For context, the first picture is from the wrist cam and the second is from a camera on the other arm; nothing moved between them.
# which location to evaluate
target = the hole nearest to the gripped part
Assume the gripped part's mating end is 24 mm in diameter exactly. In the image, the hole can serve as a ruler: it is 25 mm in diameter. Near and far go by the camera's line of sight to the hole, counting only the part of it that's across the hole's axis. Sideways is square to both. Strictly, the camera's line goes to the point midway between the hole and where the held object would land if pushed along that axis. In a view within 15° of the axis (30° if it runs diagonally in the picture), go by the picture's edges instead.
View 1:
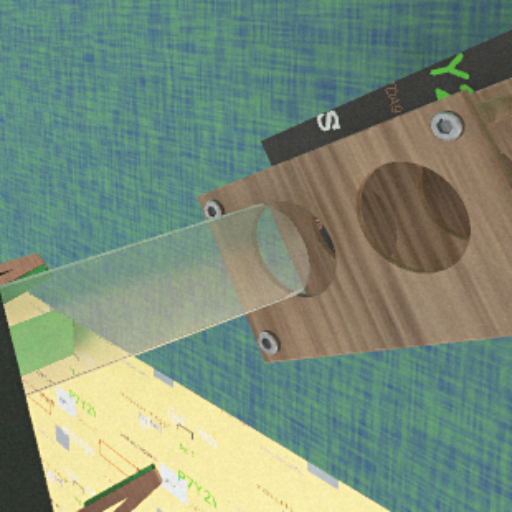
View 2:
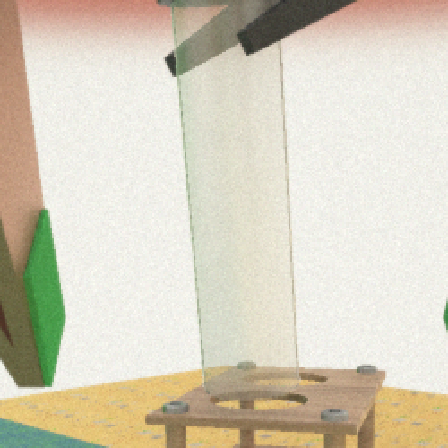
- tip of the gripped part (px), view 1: [276, 248]
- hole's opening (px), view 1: [291, 249]
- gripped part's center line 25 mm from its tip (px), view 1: [196, 276]
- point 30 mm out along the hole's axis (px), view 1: [210, 281]
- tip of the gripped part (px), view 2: [252, 387]
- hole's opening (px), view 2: [258, 399]
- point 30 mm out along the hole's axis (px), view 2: [258, 280]
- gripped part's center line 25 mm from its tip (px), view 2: [245, 290]
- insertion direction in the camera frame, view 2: [0.01, 0.99, 0.11]
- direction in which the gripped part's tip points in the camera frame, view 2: [0.08, 0.96, 0.27]
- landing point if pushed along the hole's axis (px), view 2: [252, 400]
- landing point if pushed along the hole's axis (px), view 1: [284, 245]

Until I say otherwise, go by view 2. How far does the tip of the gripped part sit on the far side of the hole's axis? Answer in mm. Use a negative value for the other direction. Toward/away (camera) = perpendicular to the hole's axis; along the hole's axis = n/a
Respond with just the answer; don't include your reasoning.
-1

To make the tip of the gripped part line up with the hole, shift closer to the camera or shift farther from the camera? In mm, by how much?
1 mm farther

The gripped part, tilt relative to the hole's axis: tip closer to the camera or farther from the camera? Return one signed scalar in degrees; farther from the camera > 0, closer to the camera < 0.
9.6

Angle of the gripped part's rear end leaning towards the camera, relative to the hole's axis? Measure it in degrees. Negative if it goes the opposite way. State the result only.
9.6

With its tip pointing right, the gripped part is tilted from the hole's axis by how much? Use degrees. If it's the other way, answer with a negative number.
3.5
